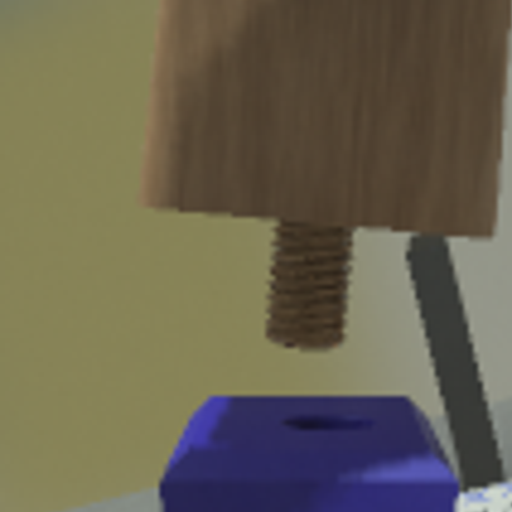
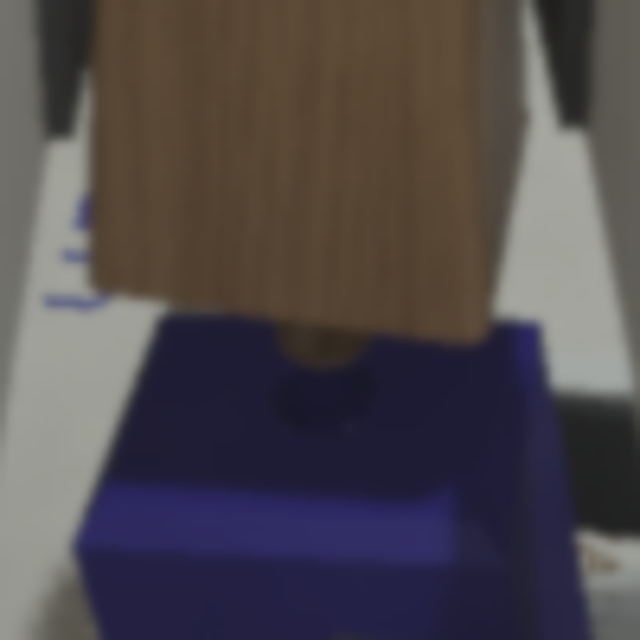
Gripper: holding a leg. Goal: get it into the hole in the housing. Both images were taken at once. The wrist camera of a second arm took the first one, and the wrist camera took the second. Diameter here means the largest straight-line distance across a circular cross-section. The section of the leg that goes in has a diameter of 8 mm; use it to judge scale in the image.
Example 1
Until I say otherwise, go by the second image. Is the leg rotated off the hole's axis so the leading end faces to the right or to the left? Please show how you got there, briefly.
Leading end at (323, 336)
30 mm back along its center line: (318, 17)
If it were straight, that would be at (255, 34)
The difference has a component of 66.0 px to the right
At about 13.19 px/mm, that's 66.0 / 13.19 = 5.0 mm
Its rear end leans asin(5.0 / 30) = 10° that way, so its leading end points to the left
Answer: left

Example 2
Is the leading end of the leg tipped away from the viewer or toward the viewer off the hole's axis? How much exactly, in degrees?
toward, 2°

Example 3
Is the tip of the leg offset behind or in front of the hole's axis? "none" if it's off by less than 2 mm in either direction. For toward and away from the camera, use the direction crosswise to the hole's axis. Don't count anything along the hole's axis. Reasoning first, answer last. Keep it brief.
The second image: leading end at (323, 336), hole at (323, 391)
The first image: leading end at (304, 339), hole at (328, 422)
Let g be the gap along the axis, d the offset away from the second image's camera, and s the offset to the right in the second image
s ≈ 1.0 mm
In the second image it looks 4.0 mm out along the axis: 0.72 g + 0.69 d = 4.0
In the first image it looks -2.4 mm across the axis (right is positive): 0.93 d + 0.37 s = -2.4
Solving: g = 8.4 mm, d = -3.0 mm
Answer: in front
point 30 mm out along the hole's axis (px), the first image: (329, 107)
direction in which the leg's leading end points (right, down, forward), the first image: [-0.09, 0.92, 0.37]
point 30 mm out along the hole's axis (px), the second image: (257, 105)
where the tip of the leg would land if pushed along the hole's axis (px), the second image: (341, 413)
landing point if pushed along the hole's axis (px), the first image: (304, 425)

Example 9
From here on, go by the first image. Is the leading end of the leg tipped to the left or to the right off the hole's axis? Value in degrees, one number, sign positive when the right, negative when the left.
-5

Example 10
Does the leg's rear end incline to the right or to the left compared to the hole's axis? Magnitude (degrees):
right, 5°
